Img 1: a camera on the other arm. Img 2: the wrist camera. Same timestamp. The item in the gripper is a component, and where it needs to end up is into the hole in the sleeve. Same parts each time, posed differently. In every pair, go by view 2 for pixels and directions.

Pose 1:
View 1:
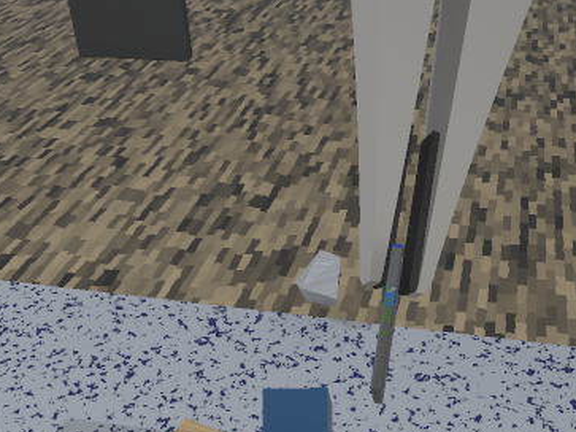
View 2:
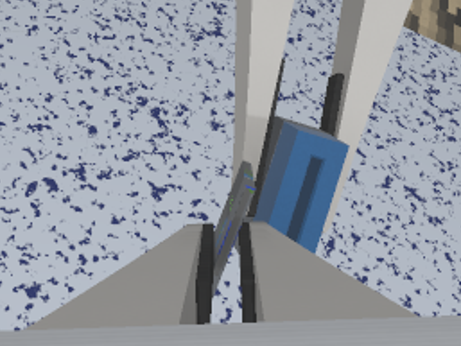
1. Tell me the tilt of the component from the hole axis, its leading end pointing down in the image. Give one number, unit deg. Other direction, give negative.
2
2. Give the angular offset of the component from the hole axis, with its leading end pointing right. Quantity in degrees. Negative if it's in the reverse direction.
10
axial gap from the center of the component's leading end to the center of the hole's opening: 0.6 mm

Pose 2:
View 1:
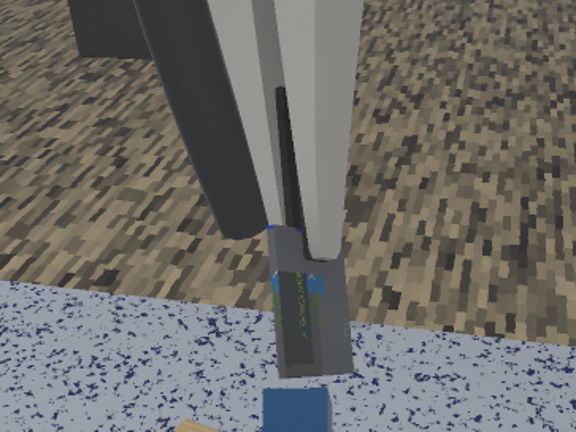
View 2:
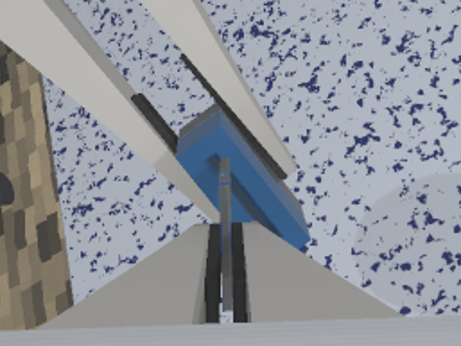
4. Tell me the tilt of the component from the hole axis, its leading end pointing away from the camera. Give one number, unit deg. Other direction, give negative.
9
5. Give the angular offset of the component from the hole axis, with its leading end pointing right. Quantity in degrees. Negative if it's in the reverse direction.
0
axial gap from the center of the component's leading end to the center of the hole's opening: 4.4 mm

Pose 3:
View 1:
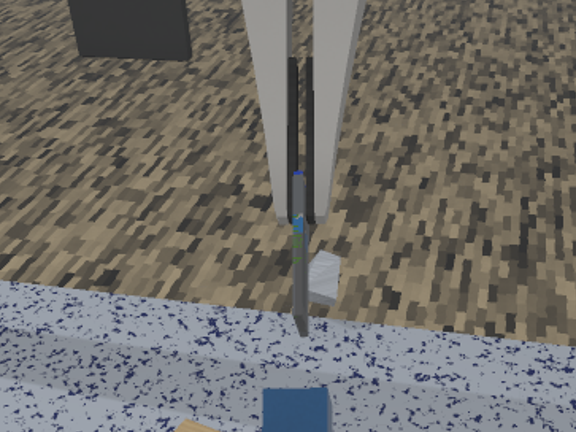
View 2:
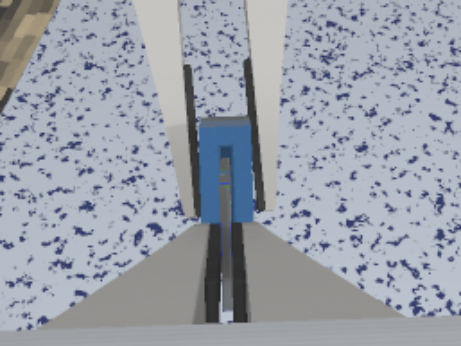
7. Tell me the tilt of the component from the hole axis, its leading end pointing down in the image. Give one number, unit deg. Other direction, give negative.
0
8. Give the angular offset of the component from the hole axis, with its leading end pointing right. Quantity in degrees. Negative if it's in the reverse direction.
0
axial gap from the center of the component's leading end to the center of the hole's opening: 15.6 mm
